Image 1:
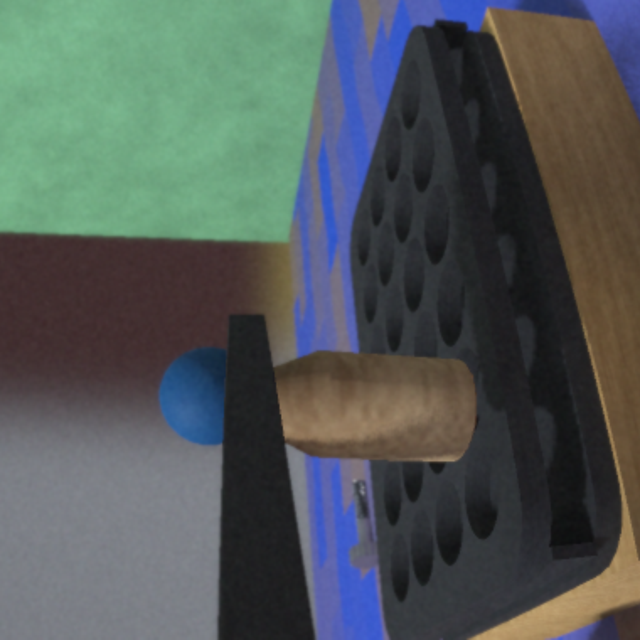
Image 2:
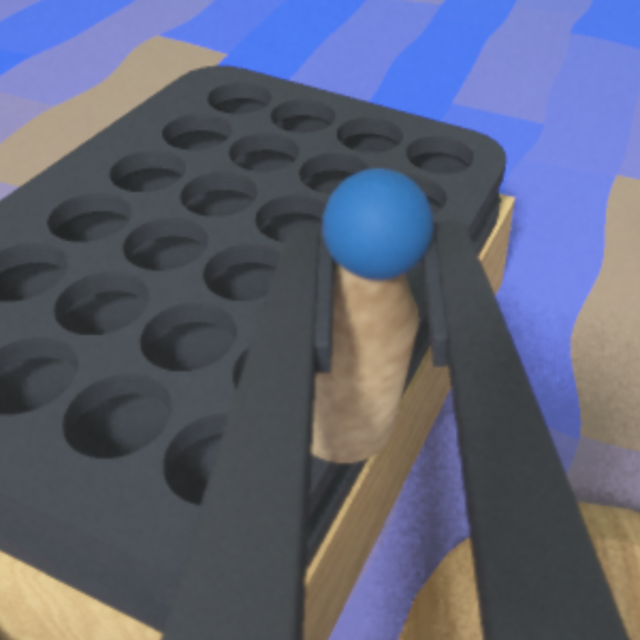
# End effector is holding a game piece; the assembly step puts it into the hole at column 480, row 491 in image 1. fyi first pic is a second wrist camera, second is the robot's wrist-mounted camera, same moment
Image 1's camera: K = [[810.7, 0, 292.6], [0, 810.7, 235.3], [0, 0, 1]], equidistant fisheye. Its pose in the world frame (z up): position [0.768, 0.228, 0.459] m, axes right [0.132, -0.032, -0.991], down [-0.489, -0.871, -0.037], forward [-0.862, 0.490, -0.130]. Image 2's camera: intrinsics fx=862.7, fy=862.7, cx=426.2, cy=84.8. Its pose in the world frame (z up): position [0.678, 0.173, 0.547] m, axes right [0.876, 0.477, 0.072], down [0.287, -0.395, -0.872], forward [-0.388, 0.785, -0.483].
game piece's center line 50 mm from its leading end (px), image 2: (377, 228)
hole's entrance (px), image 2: (219, 457)
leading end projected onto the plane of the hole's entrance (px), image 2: (341, 456)
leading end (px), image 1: (455, 410)
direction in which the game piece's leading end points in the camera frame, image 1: [0.97, 0.11, 0.20]
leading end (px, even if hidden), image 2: (342, 417)
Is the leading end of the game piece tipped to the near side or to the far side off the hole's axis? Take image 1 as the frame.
far side
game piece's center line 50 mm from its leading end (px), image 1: (213, 396)
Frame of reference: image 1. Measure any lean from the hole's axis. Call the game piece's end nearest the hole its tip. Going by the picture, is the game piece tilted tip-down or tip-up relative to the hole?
tip-down
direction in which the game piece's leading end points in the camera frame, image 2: [-0.17, 0.85, 0.50]
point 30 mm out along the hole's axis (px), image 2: (212, 352)
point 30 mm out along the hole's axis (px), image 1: (353, 496)
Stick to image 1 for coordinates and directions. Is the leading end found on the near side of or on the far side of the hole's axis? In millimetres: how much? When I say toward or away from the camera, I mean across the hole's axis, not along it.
near side, 17.5 mm
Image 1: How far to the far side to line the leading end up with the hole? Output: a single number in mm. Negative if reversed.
17.5
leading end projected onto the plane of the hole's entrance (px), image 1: (508, 409)
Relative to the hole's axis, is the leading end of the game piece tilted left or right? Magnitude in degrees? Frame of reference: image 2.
left, 5 degrees
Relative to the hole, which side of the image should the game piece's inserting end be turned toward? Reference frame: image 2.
Right
